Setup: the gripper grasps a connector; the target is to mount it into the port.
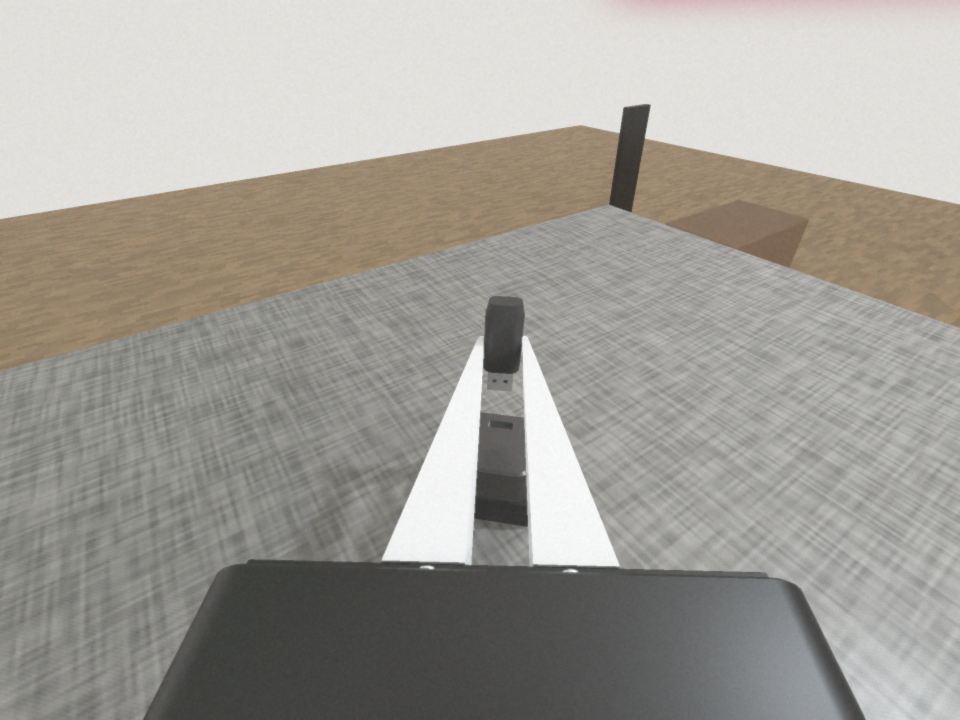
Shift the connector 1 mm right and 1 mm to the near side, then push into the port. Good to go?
No. Tilt the connector's tail end 3 degrees left and 3 degrees to the near side, pivoting on its lower end. Roll it 8 degrees clockwise, as seen from its tail end. Then make that move, and slide it straight in.
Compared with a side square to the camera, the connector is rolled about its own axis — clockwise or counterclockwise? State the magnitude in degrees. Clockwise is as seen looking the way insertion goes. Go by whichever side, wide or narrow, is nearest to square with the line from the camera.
2 degrees counterclockwise
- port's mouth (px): x=500, y=424
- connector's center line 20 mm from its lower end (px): x=502, y=352
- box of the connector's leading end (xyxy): [486, 384, 511, 391]
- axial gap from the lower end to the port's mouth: 23 mm
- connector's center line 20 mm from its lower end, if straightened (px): x=499, y=354
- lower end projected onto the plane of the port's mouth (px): x=498, y=423
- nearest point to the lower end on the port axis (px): x=501, y=389
